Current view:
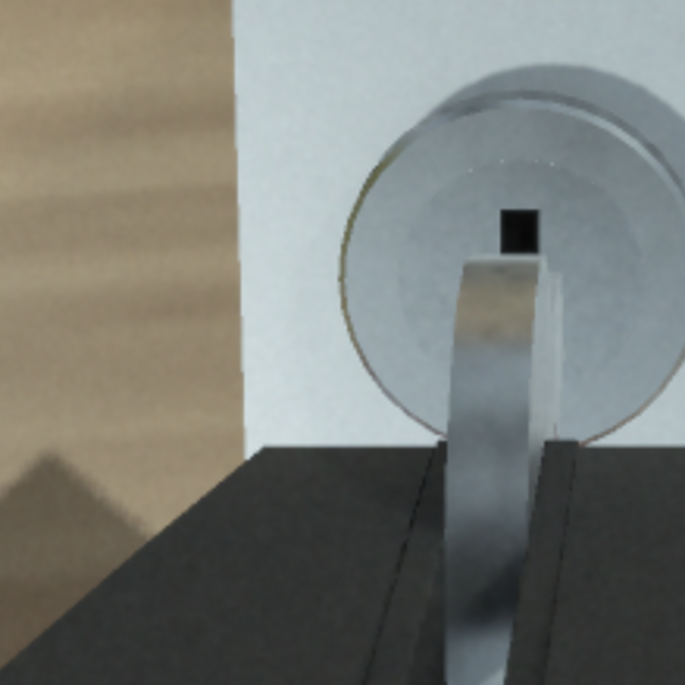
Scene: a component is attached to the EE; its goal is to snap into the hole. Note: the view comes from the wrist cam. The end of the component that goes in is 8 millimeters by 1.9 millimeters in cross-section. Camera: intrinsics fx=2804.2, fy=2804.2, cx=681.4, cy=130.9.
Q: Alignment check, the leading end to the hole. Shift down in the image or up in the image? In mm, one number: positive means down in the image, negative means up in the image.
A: 1.7
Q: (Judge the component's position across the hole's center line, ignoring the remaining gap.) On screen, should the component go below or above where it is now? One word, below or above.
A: below
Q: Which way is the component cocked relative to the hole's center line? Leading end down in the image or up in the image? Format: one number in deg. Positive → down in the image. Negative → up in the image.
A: 0
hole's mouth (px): (520, 281)
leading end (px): (544, 336)
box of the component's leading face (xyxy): [525, 313, 563, 360]
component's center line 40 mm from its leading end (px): (491, 611)
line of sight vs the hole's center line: 13 degrees
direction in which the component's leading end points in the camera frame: [0.00, -0.17, 0.98]
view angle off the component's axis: 14 degrees
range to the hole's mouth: 16.0 cm
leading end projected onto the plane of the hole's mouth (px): (561, 251)
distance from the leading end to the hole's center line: 2.9 mm
